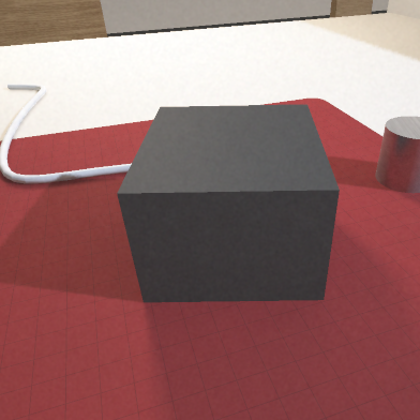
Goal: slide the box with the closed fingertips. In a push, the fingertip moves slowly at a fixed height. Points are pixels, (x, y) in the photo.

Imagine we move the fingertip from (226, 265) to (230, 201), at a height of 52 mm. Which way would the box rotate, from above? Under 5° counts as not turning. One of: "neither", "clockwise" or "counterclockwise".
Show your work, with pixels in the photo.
In the photo, it goes mostly up.
The center of mass is at (233, 193). Projected to the push's height, it's at (232, 161).
The push's line passes through the center of mass.
Pushing up, through the center of mass, slides it with almost no turn.
Answer: neither
